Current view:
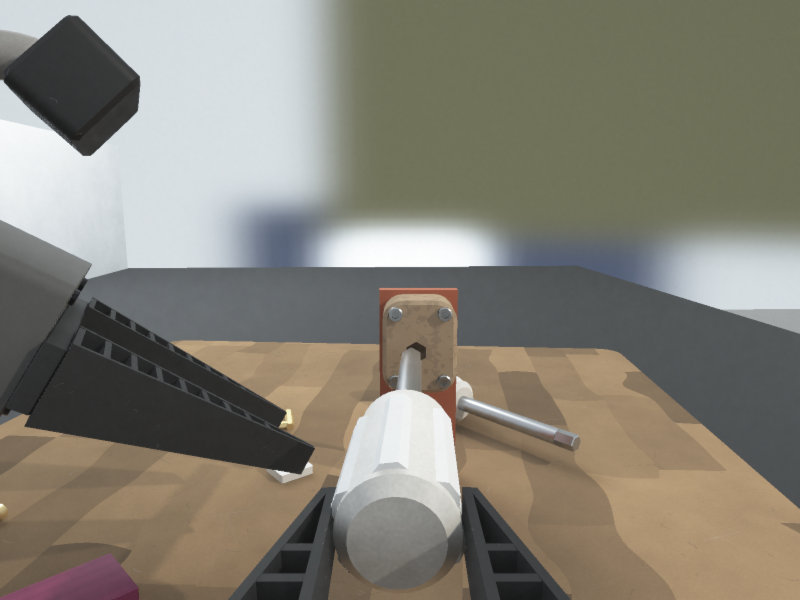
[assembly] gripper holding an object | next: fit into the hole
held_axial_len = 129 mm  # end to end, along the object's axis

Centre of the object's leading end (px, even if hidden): (411, 357)
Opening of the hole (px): (416, 352)
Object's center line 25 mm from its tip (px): (409, 375)
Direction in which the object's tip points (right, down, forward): [0.04, -0.17, 0.98]
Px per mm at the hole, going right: 2.4
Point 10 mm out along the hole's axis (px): (417, 359)
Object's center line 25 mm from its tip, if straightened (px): (412, 375)
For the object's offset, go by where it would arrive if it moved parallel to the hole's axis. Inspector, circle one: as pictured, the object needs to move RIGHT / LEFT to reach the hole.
Right
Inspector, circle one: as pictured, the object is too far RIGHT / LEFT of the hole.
Left
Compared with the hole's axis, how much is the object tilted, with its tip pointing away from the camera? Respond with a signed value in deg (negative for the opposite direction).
0
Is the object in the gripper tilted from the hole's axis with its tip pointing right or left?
Right
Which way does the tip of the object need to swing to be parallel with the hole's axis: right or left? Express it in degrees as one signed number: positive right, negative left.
-2
